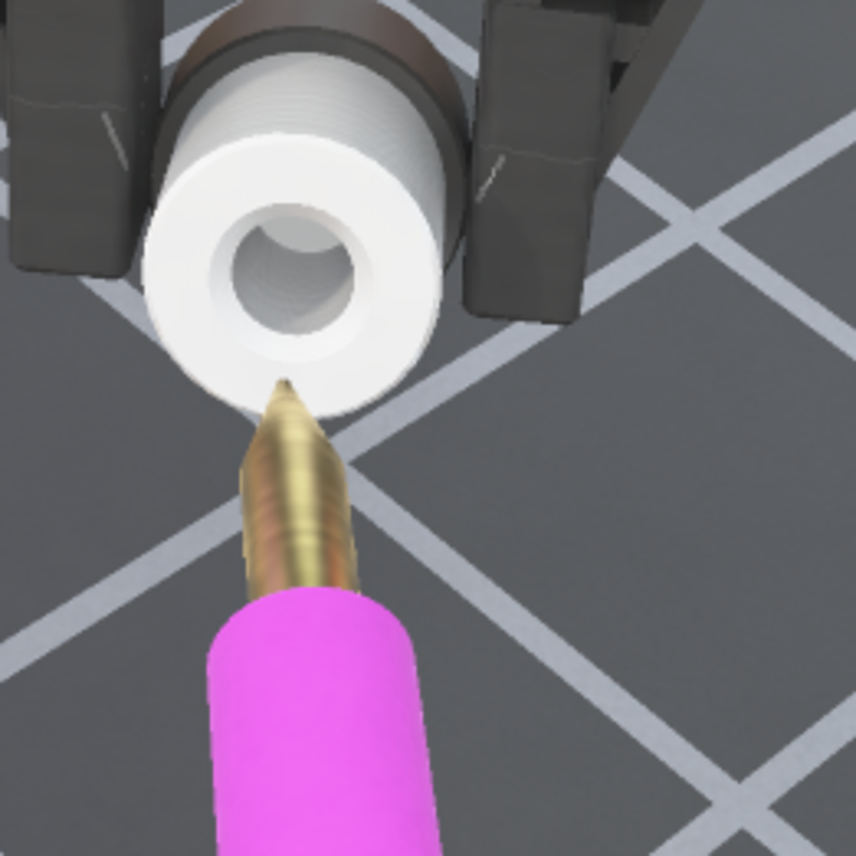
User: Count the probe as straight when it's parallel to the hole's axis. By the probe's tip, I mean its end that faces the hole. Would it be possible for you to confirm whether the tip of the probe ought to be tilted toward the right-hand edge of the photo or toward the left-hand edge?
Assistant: It ought to be tilted toward the right-hand edge.
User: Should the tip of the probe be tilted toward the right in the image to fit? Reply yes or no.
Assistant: yes
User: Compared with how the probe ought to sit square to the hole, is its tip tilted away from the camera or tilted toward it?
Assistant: Toward it
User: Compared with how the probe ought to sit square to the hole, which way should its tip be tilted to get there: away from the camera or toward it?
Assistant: Away from the camera
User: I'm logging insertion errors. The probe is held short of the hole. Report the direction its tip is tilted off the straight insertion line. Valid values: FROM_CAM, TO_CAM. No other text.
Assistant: TO_CAM
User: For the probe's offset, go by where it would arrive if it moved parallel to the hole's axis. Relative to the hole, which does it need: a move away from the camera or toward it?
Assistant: toward
